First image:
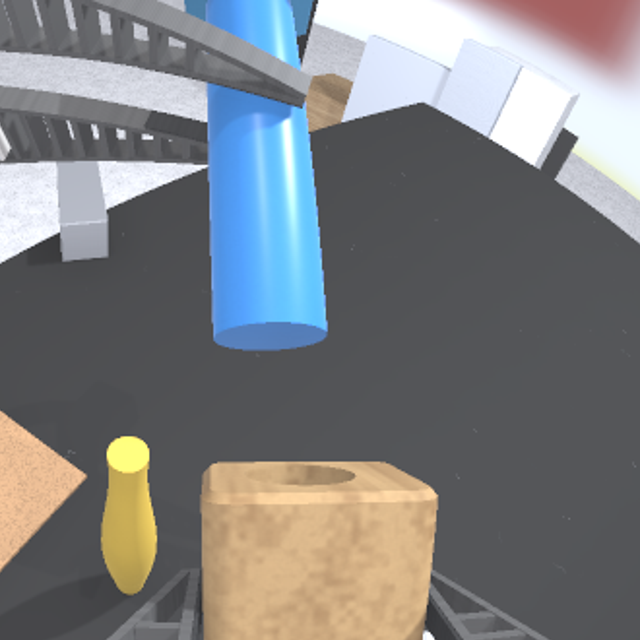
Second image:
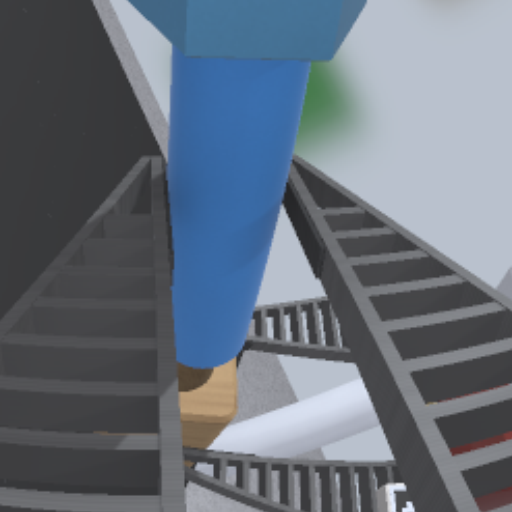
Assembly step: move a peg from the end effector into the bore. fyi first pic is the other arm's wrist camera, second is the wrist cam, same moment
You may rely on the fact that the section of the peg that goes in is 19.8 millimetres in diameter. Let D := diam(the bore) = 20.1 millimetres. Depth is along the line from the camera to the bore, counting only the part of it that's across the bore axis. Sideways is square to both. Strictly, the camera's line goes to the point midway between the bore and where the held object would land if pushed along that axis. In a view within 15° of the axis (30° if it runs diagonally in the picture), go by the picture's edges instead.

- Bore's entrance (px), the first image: (300, 474)
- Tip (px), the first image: (270, 337)
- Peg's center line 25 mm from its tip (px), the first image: (263, 210)
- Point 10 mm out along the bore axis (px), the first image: (300, 418)
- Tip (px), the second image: (202, 330)
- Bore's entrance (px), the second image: (177, 358)
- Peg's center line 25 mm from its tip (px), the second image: (213, 267)
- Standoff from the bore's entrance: 24 mm
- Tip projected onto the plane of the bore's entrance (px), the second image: (177, 376)
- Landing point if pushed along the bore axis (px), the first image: (269, 474)
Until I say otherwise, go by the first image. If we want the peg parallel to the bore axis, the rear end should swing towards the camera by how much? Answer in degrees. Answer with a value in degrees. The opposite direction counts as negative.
10
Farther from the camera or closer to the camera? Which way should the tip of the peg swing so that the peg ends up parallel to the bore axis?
Farther
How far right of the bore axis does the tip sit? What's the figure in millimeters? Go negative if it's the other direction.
-5
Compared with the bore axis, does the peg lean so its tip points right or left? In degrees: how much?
3 degrees right
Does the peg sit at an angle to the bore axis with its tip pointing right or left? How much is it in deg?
3 degrees right
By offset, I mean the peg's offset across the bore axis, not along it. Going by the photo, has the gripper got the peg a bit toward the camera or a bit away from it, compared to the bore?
A bit toward the camera, 1 mm.
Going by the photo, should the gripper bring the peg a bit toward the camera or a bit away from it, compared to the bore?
A bit away from the camera, 1 mm.
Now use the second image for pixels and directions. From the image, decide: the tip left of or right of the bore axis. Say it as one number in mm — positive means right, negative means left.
2
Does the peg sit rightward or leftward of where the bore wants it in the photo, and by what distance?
Rightward, 2 mm
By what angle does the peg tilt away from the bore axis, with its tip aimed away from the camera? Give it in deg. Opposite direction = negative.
5
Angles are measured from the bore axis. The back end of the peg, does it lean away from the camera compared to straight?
No
